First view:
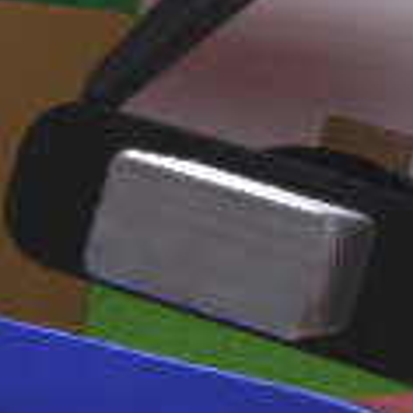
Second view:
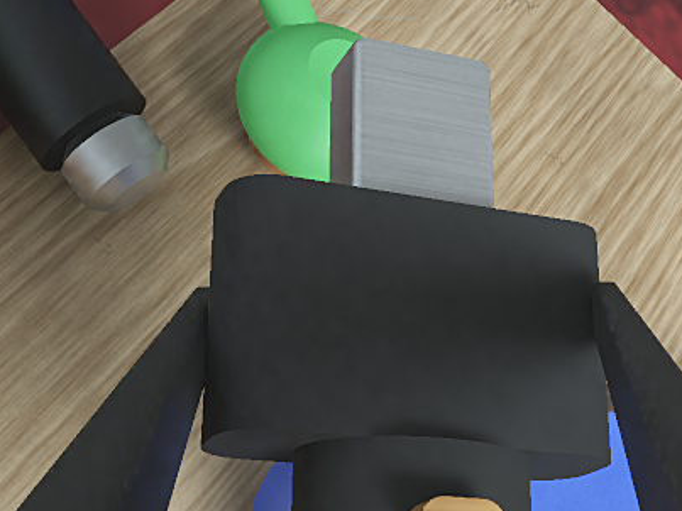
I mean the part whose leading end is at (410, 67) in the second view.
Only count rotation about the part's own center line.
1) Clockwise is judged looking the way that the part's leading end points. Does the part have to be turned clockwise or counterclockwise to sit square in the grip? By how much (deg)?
23.5 degrees counterclockwise
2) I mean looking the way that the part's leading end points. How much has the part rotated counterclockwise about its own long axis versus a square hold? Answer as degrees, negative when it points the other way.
-23.5
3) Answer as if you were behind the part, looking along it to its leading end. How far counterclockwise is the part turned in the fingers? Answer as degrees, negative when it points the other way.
-23.5
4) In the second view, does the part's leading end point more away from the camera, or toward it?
away
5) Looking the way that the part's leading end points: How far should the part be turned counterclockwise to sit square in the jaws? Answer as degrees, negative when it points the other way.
23.5
